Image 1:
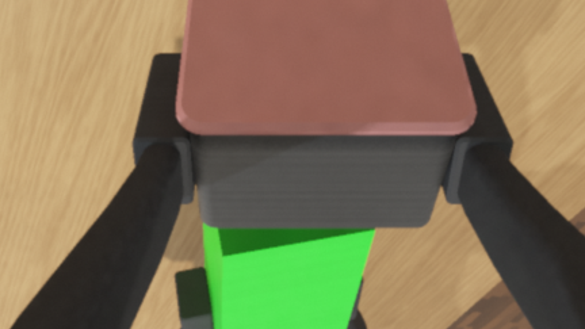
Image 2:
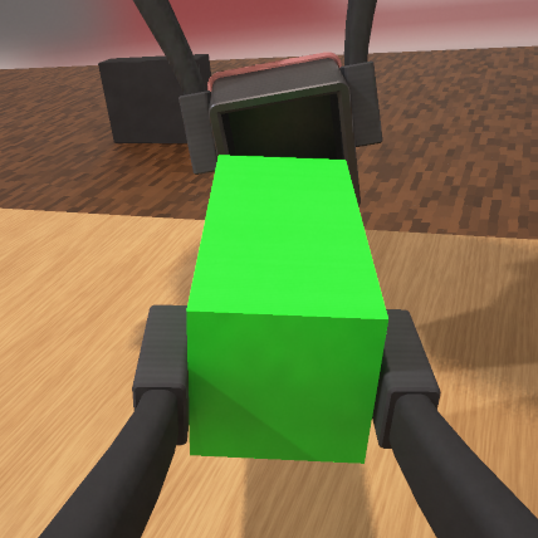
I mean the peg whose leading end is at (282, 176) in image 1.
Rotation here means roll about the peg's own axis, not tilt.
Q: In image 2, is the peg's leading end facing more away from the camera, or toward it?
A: Away
